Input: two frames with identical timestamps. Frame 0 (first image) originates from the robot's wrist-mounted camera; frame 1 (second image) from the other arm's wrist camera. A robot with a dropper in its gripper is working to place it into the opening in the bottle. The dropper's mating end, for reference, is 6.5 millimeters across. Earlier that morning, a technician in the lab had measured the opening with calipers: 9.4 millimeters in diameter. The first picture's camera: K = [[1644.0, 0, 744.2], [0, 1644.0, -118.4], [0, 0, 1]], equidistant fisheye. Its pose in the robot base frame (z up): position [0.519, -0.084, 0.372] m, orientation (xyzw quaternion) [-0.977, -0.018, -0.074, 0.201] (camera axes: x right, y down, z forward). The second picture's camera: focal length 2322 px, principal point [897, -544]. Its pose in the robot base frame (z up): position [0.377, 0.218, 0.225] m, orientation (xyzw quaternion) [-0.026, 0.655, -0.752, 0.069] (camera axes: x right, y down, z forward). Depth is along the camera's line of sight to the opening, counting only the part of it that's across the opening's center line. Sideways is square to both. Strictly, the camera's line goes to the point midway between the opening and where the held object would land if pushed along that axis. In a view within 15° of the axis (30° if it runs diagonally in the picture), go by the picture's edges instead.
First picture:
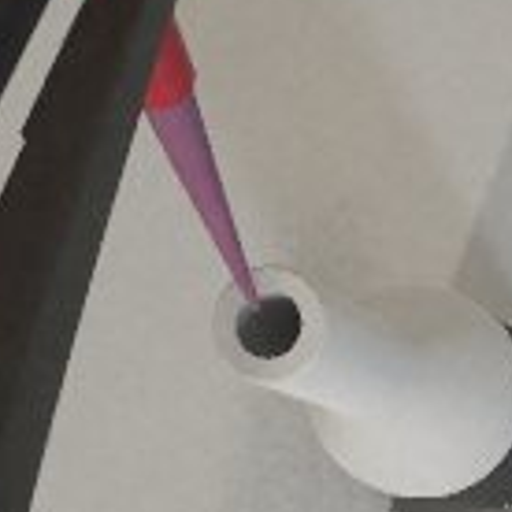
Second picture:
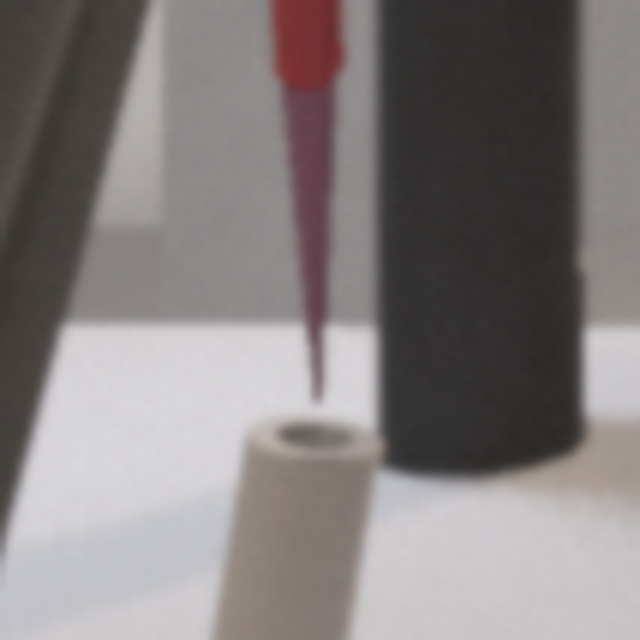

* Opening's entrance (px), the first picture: [268, 324]
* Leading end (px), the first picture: [256, 307]
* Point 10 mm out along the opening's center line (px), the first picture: [243, 312]
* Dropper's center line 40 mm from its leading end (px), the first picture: [172, 109]
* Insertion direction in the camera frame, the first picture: [0.04, 0.40, 0.92]
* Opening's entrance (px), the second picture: [314, 436]
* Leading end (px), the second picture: [318, 400]
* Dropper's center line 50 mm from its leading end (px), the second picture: [307, 24]
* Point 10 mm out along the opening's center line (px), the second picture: [329, 348]
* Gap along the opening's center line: 4.4 mm
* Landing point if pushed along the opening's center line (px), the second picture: [311, 440]
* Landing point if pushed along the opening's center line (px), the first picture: [267, 312]

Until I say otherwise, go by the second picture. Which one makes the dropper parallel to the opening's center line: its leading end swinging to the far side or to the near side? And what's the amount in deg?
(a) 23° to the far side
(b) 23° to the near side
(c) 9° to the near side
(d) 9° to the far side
b

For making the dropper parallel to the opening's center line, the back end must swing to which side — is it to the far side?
Yes

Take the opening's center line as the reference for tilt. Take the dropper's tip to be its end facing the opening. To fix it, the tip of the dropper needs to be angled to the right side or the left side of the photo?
It needs to be angled to the left side.

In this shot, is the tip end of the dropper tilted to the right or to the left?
It's tilted to the right.

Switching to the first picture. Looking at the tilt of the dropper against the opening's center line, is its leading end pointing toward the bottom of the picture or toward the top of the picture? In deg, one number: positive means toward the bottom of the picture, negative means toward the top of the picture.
+23

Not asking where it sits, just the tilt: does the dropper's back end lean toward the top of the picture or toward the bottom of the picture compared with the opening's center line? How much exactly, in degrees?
Up, 23°

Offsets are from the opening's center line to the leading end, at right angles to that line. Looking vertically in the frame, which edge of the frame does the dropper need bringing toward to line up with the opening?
The bottom edge

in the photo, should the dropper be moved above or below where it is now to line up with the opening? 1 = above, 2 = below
2
